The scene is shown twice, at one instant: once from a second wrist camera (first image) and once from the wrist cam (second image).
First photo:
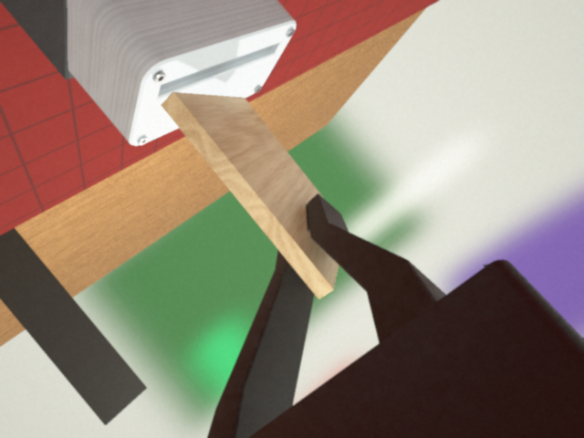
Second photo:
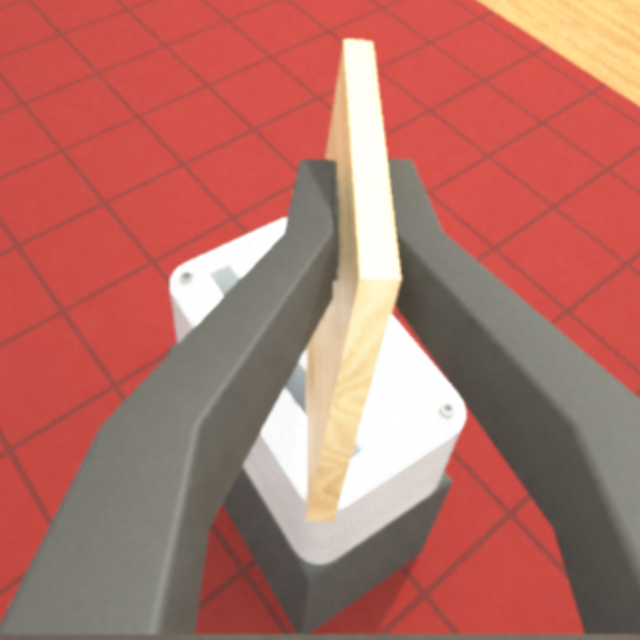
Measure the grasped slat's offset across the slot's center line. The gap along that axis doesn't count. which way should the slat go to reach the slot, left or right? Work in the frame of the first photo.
right
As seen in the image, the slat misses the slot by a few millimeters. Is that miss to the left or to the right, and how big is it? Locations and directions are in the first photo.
To the left, 13 mm
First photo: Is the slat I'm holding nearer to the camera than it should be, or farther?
It's nearer than it should be.
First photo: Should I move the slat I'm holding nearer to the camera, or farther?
I should move it farther.
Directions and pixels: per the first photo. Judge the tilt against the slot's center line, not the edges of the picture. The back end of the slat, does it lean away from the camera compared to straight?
Yes
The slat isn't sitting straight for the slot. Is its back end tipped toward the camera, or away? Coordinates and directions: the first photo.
Away
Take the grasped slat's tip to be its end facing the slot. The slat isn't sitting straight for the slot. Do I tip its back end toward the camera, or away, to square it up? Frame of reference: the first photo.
Toward
